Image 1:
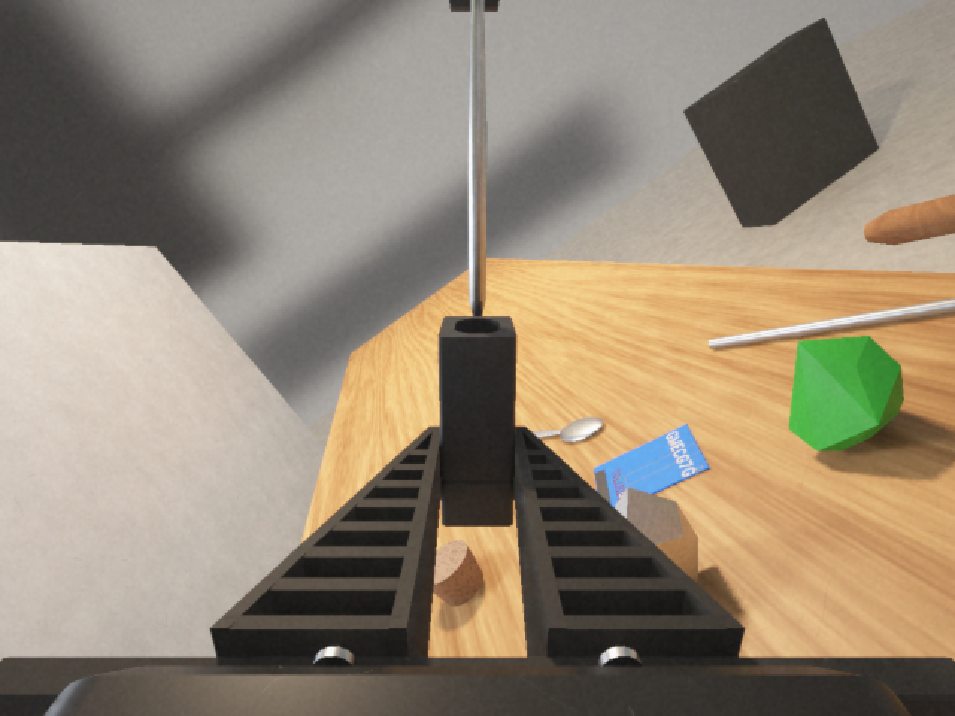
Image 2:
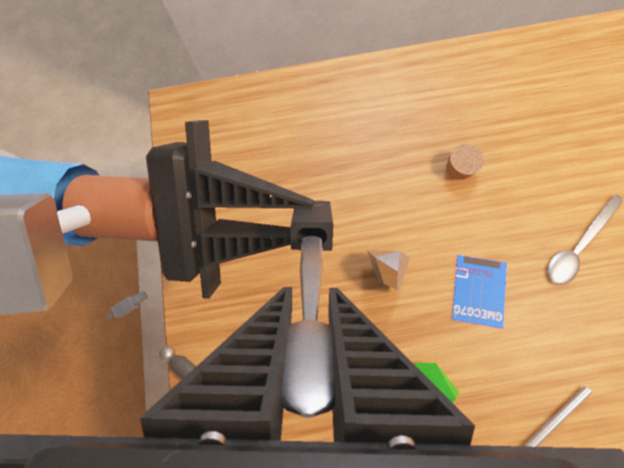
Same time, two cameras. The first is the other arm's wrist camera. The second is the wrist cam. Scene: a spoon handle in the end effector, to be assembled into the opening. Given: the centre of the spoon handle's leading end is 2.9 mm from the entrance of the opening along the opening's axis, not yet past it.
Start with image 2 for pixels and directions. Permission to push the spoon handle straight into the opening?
Yes. It's lined up and straight, so guide it straight in.

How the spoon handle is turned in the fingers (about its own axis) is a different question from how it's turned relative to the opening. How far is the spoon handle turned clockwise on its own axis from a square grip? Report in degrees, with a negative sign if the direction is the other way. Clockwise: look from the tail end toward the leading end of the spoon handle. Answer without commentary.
0

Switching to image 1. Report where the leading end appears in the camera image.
(477, 314)

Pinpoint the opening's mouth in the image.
(477, 325)

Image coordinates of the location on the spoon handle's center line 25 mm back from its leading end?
(477, 209)

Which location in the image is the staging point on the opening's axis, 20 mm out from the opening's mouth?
(477, 243)

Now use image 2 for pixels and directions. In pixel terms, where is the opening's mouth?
(311, 236)

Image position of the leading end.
(311, 238)

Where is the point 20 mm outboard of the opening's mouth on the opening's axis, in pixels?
(311, 249)

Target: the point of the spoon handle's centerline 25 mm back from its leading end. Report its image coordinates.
(311, 255)

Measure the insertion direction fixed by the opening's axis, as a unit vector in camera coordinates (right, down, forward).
[0.01, -0.35, 0.94]

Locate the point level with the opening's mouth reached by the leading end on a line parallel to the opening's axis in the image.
(311, 236)

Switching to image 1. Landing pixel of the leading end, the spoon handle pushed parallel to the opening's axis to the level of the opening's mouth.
(477, 325)
